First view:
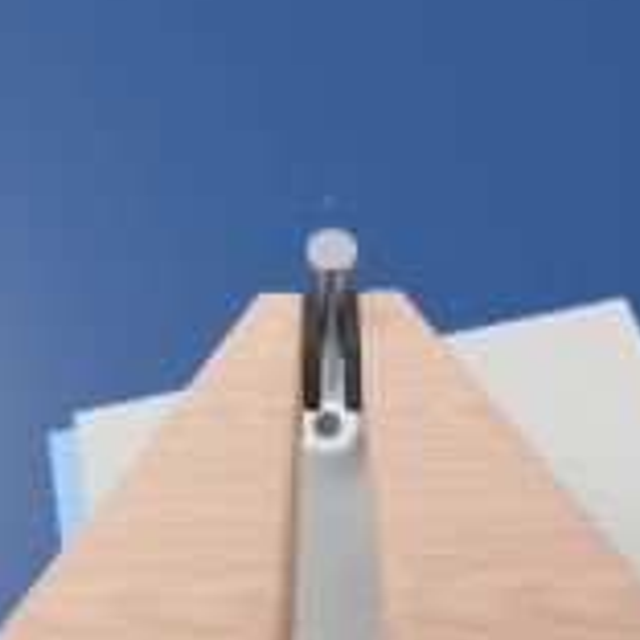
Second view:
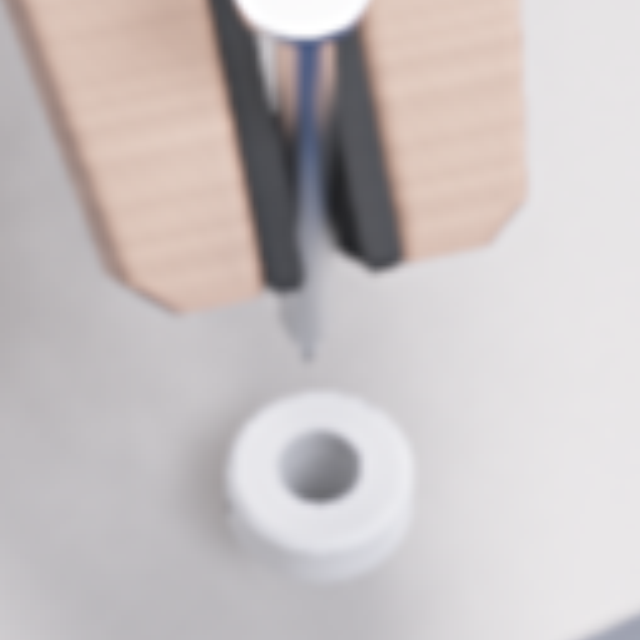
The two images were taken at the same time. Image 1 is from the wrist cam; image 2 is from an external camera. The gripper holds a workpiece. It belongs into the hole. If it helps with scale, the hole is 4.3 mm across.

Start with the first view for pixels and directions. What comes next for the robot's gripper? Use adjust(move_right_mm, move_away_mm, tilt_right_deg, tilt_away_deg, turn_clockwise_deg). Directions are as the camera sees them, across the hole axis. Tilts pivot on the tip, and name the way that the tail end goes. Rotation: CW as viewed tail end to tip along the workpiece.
adjust(-0.5, 0.2, 0, 0, 0)
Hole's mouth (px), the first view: [327, 424]
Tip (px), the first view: [331, 391]
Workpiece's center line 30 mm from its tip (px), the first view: [331, 257]
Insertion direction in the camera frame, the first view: [0.01, 0.64, 0.77]
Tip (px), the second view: [307, 359]
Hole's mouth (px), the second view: [319, 466]
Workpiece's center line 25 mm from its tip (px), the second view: [304, 62]
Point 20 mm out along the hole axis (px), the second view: [320, 241]
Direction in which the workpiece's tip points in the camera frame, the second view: [-0.02, 0.60, 0.80]
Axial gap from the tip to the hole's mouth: 9.6 mm
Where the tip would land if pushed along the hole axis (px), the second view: [307, 465]
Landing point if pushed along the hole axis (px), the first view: [331, 426]
